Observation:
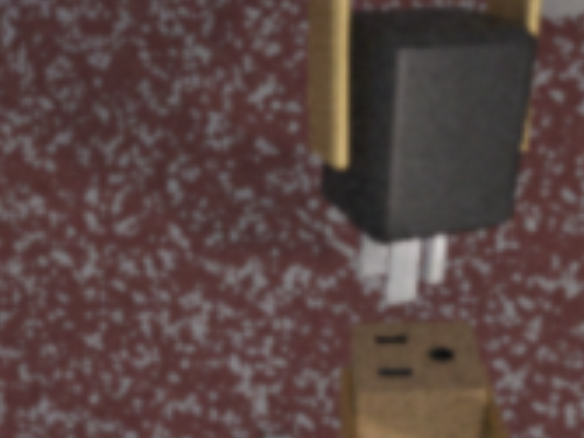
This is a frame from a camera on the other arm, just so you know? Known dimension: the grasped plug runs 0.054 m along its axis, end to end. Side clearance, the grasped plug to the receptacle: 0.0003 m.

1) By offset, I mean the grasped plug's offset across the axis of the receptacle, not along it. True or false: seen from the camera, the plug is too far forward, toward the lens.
True

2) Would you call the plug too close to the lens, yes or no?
Yes
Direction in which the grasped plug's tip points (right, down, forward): [-0.03, 0.88, 0.47]

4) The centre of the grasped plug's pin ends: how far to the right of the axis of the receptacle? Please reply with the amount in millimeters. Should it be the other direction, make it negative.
-2
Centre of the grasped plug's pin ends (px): (407, 284)
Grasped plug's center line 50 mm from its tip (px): (427, 40)

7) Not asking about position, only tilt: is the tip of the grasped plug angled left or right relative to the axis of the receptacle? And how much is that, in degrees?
Left, 3°

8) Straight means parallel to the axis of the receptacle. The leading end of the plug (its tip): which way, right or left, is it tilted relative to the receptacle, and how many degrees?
Left, 3°
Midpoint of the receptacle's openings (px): (415, 354)
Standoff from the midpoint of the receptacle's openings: 21 mm

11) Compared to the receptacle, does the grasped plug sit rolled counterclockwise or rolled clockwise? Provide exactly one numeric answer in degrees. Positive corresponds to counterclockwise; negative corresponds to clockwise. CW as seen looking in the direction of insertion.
22
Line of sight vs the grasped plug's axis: 63°

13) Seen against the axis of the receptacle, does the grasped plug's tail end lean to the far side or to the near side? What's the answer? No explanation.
Far side
